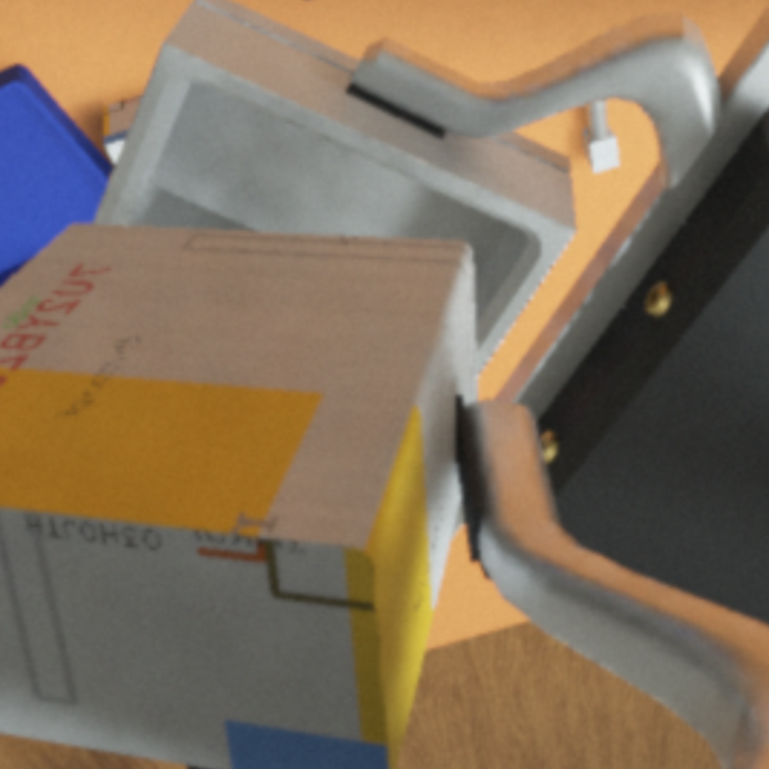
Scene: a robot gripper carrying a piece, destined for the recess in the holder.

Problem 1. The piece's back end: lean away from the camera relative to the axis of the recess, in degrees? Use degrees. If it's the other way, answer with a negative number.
-4
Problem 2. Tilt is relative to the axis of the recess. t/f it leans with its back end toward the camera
true
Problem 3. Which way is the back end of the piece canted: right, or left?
It's canted left.
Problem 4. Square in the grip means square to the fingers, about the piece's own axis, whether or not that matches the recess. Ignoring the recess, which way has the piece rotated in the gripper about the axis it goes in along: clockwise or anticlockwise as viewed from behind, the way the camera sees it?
anticlockwise
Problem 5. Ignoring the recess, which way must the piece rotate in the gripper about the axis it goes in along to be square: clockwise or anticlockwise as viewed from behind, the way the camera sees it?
clockwise
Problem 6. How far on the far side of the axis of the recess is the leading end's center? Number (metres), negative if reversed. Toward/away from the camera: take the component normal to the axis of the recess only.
-0.001
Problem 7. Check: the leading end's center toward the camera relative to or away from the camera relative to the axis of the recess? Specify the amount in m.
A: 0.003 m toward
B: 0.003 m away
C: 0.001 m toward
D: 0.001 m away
C
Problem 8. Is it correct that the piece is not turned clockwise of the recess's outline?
Yes
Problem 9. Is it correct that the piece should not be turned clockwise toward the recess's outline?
No
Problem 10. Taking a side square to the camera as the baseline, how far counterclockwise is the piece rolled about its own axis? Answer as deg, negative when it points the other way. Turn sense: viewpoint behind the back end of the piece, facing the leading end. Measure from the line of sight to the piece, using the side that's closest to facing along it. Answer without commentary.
33
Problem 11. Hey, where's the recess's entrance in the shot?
[322, 238]
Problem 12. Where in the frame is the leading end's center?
[269, 324]
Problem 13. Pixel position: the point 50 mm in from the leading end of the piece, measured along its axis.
[97, 607]
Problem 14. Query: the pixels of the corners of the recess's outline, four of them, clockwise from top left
[181, 82], [535, 242], [447, 375], [119, 233]
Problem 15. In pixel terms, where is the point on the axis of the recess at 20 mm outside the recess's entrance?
[299, 318]
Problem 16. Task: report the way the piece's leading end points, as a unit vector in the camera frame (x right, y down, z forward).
[0.23, -0.36, 0.90]
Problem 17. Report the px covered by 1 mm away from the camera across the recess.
5.4
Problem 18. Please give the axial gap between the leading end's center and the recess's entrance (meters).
0.024 m
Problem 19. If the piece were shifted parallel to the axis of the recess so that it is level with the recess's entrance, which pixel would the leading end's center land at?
[301, 225]
